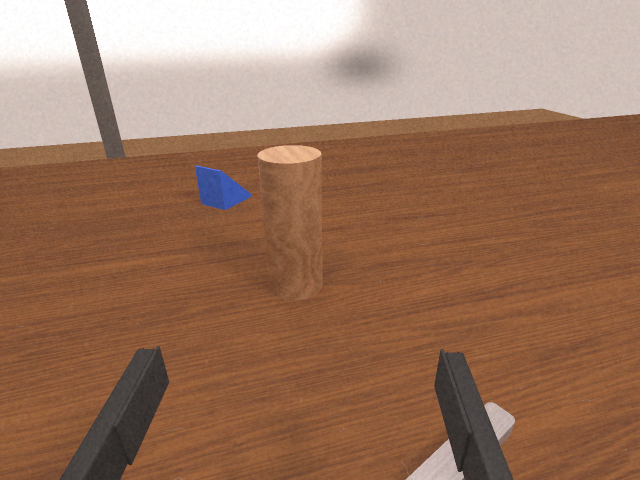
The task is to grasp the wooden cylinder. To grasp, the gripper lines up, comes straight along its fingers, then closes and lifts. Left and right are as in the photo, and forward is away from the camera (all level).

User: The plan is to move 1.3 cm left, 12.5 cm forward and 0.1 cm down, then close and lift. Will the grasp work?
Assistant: No.
